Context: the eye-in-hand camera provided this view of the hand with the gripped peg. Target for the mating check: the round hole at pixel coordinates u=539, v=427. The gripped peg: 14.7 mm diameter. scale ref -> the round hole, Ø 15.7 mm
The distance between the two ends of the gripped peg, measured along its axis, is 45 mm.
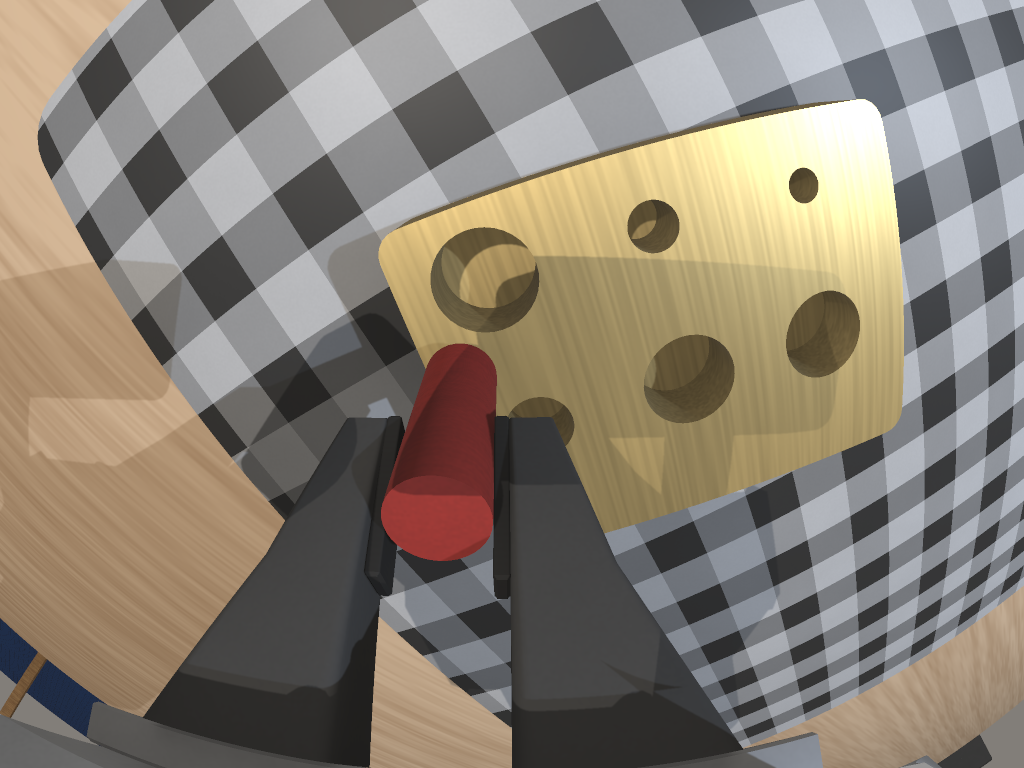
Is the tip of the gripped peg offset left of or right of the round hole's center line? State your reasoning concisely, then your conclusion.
Tip at [461, 376], round hole at [539, 427]
Gap along the axis ≈ 5.5 mm
Pushed straight in, it lands at [463, 366]
Its miss has a component of 78.8 px left
Scale that way ≈ 4.56 px/mm
Offset = 78.8 / 4.56 = 17.3 mm
Answer: Left
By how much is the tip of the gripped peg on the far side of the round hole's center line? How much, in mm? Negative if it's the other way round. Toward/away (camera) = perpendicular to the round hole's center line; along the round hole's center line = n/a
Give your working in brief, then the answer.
Tip at [461, 376], round hole at [539, 427]
Gap along the axis ≈ 5.5 mm
Pushed straight in, it lands at [463, 366]
Its miss has a component of 59.1 px towards the camera
Scale that way ≈ 4.07 px/mm
Offset = 59.1 / 4.07 = 14.5 mm
Answer: -14.5
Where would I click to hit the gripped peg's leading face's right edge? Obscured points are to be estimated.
[496, 377]
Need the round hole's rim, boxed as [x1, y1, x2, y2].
[505, 397, 574, 456]
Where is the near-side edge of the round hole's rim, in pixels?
[542, 397]
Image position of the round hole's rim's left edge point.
[505, 426]
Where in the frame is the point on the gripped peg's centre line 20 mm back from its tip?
[452, 425]
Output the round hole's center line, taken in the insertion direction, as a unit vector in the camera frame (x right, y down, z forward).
[0.01, -0.42, 0.91]
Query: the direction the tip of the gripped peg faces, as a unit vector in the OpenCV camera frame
[0.00, -0.42, 0.91]
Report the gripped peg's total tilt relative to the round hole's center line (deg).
1
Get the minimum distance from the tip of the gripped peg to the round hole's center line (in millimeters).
22.6
